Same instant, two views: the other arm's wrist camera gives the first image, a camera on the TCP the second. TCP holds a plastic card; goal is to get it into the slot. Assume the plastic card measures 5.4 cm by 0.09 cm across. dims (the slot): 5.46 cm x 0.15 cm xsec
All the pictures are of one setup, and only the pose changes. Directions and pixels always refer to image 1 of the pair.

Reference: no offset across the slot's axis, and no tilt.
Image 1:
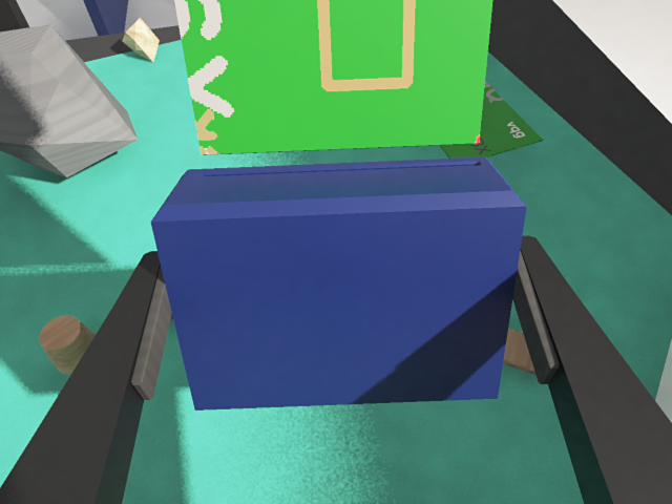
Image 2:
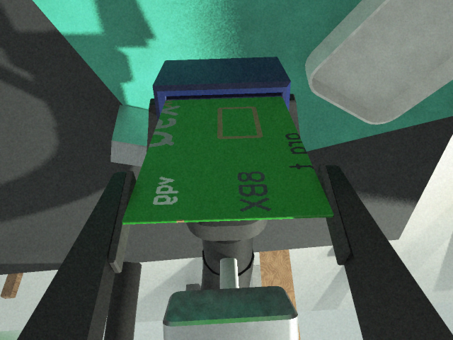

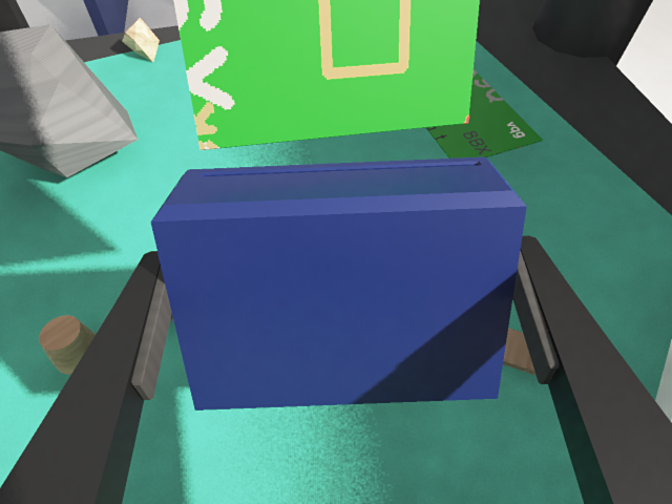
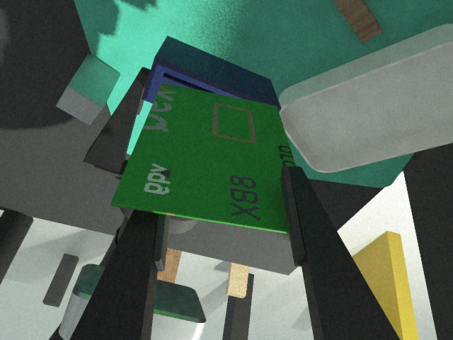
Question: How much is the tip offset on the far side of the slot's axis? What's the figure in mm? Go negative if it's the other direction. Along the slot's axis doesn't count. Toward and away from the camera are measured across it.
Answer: 3
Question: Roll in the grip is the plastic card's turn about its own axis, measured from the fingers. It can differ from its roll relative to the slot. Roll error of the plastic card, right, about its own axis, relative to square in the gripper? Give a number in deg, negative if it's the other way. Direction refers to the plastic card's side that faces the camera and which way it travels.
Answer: -13.9
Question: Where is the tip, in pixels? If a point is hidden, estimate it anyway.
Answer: (339, 135)
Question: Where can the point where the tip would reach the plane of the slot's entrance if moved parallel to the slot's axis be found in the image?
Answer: (340, 163)

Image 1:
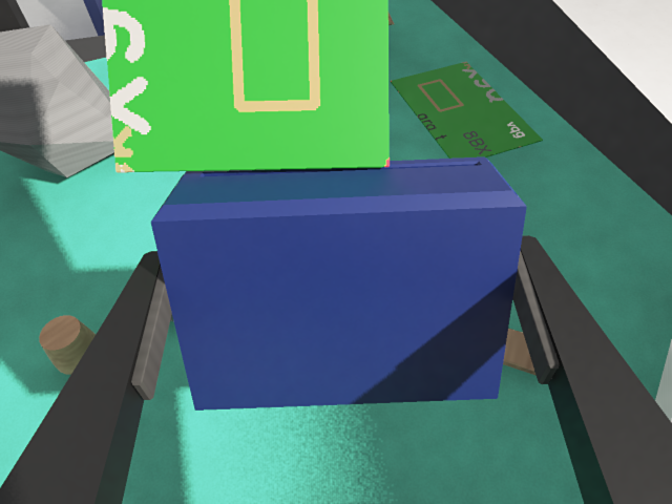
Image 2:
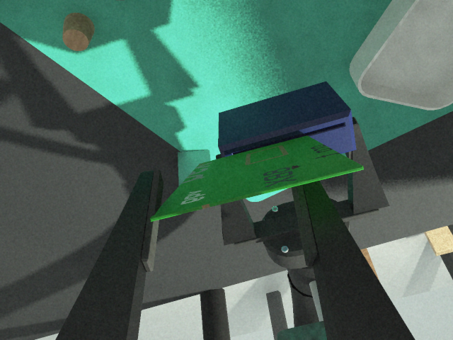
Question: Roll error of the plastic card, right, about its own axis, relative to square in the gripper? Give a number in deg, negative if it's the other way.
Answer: 13.4
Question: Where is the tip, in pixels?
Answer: (252, 169)
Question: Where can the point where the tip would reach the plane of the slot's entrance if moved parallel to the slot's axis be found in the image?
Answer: (252, 172)

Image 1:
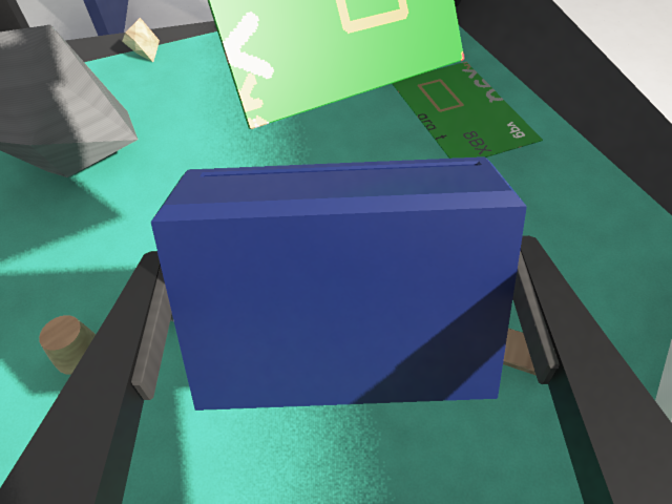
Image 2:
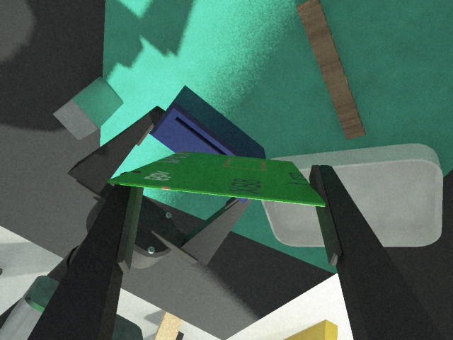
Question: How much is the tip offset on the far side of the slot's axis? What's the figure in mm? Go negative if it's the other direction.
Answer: 7
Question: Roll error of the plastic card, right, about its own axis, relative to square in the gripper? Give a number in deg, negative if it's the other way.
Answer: -7.0
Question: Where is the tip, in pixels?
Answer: (369, 90)
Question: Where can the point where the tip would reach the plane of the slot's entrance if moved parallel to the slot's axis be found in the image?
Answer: (369, 155)
